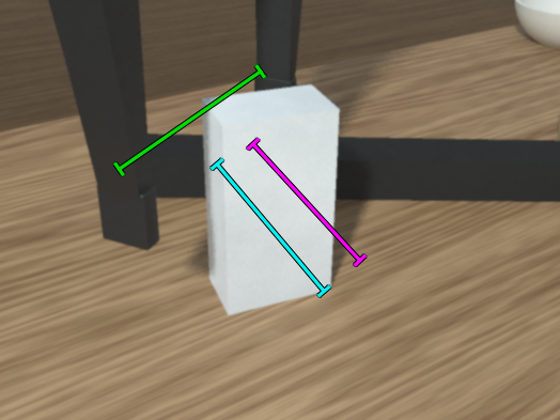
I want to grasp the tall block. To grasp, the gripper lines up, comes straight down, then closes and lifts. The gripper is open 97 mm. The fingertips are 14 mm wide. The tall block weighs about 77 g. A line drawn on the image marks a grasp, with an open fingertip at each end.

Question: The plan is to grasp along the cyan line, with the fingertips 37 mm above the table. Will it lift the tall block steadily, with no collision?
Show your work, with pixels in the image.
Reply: Open fingertips: [216, 164] and [324, 291]
Way in: clear.
The fingers overlap it by 43 mm from their tips.
Width at the pads: 25 mm
Once gripped, the pads press on it head-on.
Weight: about 77 g
Center of mass: [269, 199], 6 mm horizontally from the middle of where it's gripped
The pads can hold that.
Answer: Yes
